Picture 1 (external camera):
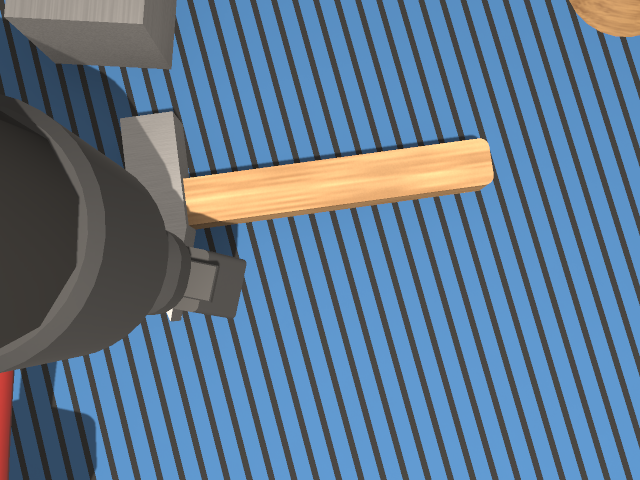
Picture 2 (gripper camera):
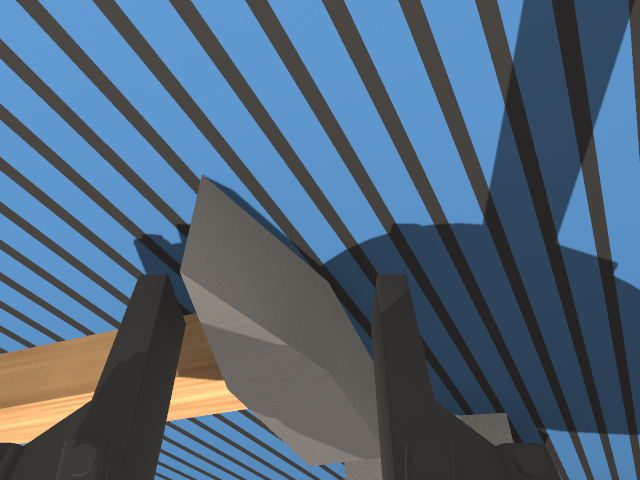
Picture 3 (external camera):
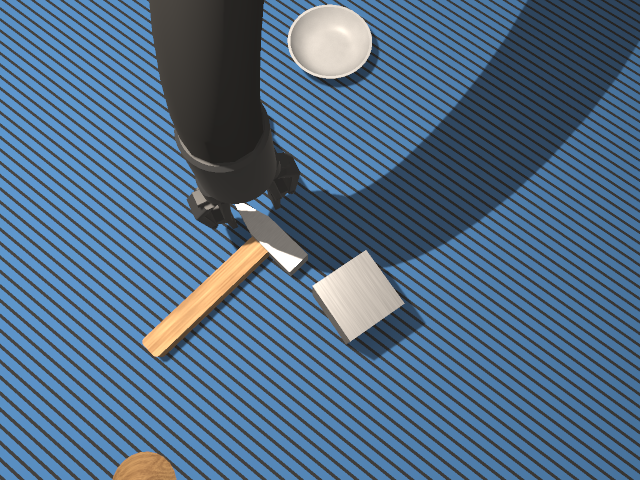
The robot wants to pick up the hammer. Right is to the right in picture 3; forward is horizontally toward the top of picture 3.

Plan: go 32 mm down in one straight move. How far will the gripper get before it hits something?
About 17 mm
